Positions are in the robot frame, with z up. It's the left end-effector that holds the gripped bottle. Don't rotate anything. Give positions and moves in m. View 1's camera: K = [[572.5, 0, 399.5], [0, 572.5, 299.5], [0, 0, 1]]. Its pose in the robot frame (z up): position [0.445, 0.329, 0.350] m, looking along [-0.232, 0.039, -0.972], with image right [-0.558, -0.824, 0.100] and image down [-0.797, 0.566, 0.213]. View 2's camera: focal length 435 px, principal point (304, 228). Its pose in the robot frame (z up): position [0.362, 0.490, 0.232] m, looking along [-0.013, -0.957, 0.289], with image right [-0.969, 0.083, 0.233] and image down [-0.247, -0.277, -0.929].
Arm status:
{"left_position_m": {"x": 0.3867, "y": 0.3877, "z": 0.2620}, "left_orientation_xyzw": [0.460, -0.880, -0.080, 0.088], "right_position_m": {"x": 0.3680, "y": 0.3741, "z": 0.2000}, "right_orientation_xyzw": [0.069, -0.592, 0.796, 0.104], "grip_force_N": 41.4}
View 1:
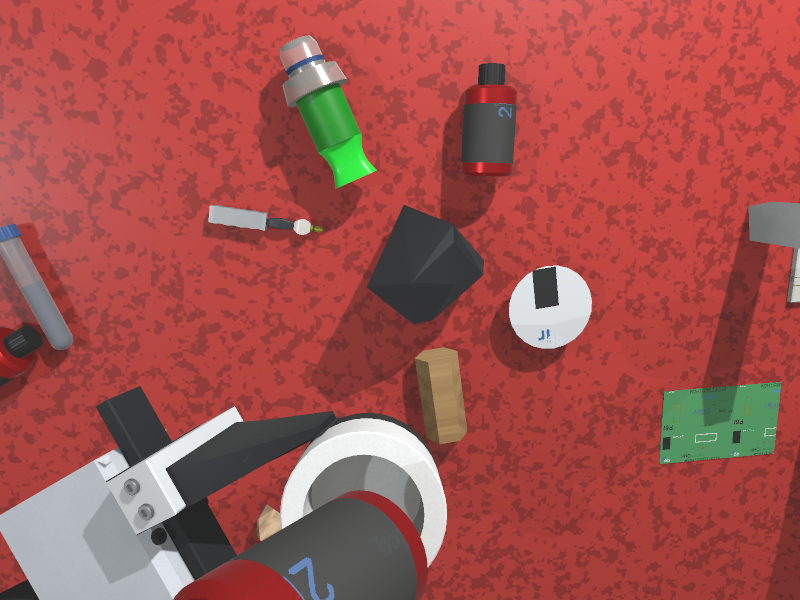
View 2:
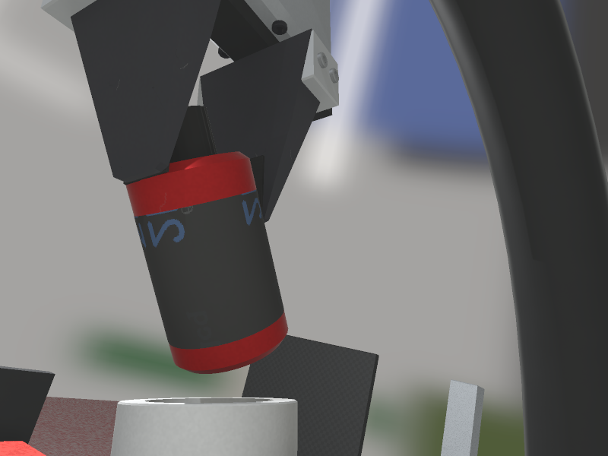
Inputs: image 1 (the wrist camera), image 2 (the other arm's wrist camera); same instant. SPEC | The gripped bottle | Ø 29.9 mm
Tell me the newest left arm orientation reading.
[0.460, -0.880, -0.080, 0.088]
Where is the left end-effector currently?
{"x": 0.3867, "y": 0.3877, "z": 0.2620}
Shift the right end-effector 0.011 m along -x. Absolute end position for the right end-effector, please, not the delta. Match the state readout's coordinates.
{"x": 0.3570, "y": 0.3741, "z": 0.2000}
